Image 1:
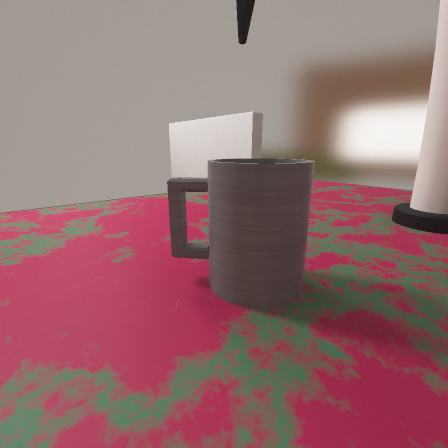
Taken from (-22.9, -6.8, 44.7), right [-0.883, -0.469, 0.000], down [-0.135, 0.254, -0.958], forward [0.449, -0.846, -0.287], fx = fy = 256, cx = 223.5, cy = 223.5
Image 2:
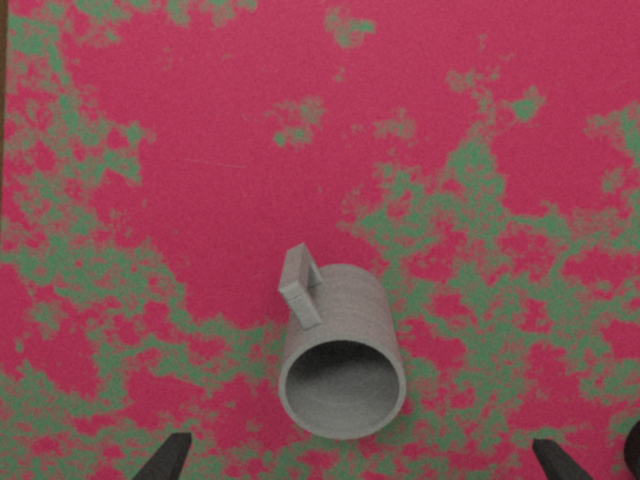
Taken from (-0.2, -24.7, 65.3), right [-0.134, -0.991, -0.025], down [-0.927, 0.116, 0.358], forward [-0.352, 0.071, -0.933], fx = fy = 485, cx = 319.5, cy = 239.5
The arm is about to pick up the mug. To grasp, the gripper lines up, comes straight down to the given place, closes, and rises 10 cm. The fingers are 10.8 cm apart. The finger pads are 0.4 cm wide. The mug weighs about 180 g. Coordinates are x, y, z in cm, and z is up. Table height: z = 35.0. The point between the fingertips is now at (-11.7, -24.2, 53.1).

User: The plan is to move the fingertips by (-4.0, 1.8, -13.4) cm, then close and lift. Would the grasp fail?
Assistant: No
